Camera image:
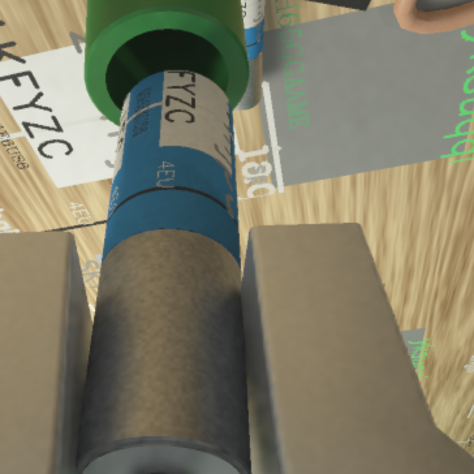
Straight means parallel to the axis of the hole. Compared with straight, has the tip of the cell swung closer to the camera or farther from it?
farther
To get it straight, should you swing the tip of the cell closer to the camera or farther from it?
closer
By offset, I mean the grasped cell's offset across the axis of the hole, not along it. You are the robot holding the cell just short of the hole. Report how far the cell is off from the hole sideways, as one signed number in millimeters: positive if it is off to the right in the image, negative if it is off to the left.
+1.1 mm
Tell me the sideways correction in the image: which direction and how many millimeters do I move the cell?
Left, 1.1 mm
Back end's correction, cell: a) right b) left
a
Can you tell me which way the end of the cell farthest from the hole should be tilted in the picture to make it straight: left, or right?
Right
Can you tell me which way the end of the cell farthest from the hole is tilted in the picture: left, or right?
Left
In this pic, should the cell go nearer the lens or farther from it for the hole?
Nearer
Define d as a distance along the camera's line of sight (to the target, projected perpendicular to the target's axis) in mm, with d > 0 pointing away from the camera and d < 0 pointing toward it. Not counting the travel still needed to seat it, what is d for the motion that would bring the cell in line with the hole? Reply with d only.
-2.9
